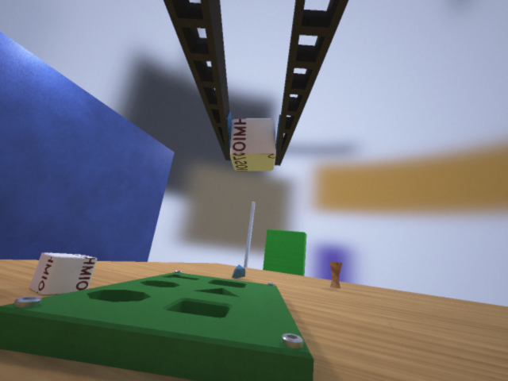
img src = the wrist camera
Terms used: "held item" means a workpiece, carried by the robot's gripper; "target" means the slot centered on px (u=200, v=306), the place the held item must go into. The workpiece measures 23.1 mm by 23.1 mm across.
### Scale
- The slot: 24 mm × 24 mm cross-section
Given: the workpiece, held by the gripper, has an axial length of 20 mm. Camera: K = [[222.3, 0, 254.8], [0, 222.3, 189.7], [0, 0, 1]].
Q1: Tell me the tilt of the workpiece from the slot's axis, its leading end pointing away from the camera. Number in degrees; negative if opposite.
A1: -1
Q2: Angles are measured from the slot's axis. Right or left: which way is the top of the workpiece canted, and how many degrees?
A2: Left, 6 degrees
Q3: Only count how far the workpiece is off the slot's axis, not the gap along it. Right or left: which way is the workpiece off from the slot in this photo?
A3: It's off to the right.
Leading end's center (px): [253, 163]
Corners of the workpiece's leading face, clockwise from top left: [230, 154], [275, 154], [272, 171], [235, 171]
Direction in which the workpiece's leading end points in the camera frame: [-0.01, 0.96, -0.28]
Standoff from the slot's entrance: 71.5 mm
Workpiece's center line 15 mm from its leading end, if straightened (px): [256, 139]
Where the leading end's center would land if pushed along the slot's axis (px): [234, 309]
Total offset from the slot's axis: 14.8 mm
